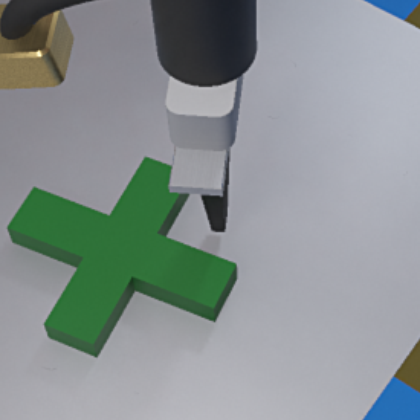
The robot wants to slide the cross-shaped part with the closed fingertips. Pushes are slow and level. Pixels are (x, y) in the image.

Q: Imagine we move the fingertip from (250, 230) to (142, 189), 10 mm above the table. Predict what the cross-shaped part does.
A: It slides, and turns counterclockwise by about 20° (seen from above).
